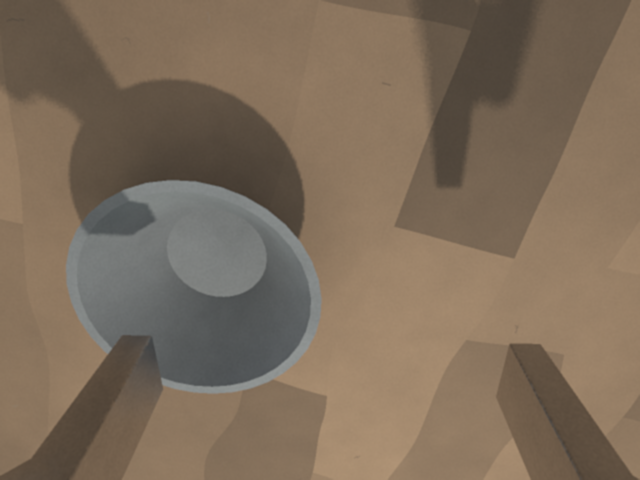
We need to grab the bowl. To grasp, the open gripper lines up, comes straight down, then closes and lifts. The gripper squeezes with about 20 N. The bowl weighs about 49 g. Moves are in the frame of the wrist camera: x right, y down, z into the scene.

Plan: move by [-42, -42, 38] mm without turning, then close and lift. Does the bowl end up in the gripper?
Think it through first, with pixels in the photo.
Open fingertips: [78, 218] and [340, 222]
Their height above the table: 13 mm
Way in: clear.
The fingers overlap it by 22 mm from their tips.
Width at the pads: 81 mm
Once gripped, the pads press on it about 5° from head-on.
Weight: about 49 g
Center of mass: [209, 271], 21 mm horizontally from the middle of where it's gripped
The pads can hold that.
Answer: Yes
